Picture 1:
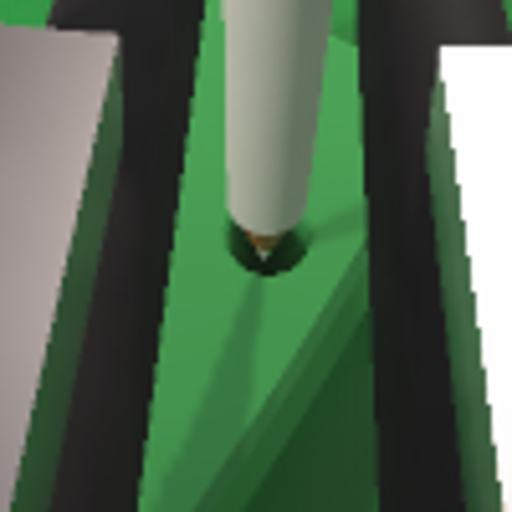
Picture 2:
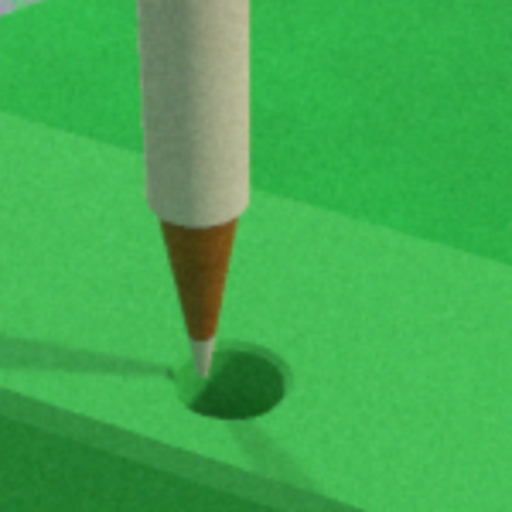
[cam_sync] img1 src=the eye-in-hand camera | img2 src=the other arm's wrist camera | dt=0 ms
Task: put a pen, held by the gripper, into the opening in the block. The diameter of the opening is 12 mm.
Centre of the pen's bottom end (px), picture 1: (263, 254)
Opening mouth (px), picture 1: (268, 237)
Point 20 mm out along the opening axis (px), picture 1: (270, 184)
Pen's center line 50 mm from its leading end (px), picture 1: (272, 111)
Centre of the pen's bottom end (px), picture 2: (202, 374)
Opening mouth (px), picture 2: (229, 379)
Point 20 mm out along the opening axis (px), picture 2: (234, 223)
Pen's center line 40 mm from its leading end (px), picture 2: (193, 43)
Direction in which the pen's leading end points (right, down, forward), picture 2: [-0.05, 0.76, 0.65]
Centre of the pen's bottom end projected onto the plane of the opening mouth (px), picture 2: (202, 375)
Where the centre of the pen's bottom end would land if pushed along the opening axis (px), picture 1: (263, 254)

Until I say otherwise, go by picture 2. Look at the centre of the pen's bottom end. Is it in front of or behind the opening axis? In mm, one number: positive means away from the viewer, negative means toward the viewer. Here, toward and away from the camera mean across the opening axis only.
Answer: 0.5

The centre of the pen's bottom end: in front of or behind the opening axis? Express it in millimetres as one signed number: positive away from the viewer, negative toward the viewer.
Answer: 0.5

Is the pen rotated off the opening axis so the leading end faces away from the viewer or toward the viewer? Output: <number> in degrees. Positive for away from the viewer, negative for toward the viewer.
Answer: 1

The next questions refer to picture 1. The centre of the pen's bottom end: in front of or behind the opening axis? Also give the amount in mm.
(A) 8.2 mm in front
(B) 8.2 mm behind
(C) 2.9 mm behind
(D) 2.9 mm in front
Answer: D

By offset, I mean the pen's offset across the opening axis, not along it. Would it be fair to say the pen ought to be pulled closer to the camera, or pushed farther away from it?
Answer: pushed
